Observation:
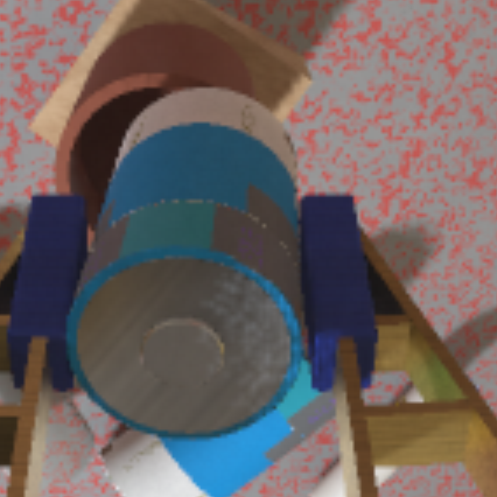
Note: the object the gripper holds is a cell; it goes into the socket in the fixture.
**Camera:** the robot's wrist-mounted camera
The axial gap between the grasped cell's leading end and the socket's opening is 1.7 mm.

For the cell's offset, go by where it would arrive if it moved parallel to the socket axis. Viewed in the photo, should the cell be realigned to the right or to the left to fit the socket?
Left
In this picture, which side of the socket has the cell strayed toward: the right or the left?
It has strayed toward the right.
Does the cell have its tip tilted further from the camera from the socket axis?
No
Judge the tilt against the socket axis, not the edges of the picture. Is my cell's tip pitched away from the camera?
No.
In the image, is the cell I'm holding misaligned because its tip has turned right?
Yes
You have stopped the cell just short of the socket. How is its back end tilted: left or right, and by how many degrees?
Left, 3°
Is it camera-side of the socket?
Yes.
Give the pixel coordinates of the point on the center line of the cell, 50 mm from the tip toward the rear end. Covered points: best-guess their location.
[183, 349]
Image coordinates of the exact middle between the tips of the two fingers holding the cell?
[192, 223]
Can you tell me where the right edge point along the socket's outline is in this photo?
[252, 181]
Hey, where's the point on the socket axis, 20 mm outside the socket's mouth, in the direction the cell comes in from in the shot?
[154, 219]
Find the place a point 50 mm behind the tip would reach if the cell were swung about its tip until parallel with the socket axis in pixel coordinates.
[207, 300]
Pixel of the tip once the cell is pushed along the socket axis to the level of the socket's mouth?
[208, 165]
